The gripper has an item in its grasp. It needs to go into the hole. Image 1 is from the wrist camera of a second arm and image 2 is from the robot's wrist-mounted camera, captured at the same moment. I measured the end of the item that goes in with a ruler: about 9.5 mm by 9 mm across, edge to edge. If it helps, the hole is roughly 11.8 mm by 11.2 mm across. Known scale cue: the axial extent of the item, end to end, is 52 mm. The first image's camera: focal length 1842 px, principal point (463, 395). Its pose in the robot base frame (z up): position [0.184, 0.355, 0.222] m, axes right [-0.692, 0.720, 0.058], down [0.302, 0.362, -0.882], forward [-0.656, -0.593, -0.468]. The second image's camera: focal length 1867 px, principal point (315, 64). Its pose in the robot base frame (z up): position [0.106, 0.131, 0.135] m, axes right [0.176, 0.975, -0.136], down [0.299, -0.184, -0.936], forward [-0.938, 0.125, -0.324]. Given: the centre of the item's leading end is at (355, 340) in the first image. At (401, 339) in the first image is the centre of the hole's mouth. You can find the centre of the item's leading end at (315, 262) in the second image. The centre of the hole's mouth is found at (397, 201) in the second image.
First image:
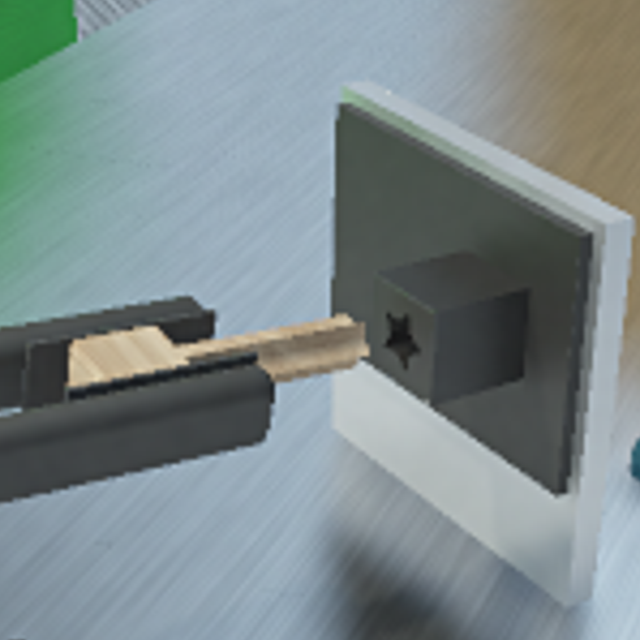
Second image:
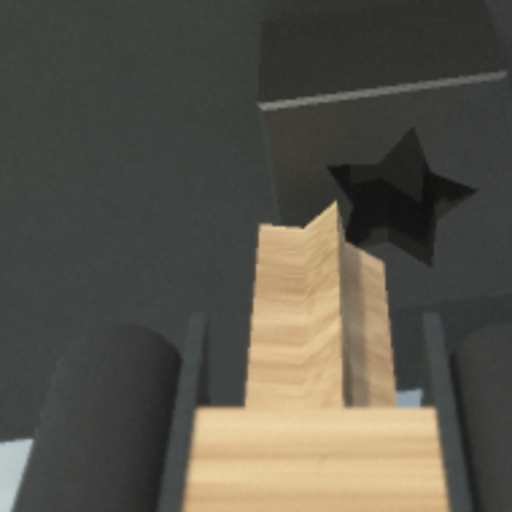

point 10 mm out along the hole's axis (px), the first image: (353, 352)
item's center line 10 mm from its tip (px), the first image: (307, 350)
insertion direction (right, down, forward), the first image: [0.80, -0.24, 0.55]
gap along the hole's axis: 0.51 cm
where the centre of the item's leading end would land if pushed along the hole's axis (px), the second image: (314, 233)
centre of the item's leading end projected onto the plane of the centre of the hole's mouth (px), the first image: (379, 334)
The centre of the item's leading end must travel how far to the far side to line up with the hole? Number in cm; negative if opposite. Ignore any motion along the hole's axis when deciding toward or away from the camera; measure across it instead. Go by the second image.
-0.21
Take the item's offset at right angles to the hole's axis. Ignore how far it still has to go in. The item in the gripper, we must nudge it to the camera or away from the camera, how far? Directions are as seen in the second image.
To the camera, 2.1 mm.
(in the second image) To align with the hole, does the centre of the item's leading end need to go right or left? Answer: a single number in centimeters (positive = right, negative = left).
0.65
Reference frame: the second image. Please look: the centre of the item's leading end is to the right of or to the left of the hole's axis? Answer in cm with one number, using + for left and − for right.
0.65
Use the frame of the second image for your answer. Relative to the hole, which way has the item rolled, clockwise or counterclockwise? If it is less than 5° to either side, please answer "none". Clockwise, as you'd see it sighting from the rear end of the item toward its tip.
clockwise
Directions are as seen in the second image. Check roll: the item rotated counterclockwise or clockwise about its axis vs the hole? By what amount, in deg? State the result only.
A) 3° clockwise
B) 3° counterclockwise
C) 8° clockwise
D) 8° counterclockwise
C
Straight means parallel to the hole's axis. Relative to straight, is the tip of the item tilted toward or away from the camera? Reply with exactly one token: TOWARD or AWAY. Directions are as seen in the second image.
AWAY
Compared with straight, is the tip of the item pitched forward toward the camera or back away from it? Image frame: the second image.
The tip is pitched back away from the camera.
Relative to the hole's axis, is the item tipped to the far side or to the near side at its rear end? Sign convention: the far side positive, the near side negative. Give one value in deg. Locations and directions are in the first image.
-2
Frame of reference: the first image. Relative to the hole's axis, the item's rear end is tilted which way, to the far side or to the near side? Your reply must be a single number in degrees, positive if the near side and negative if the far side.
2
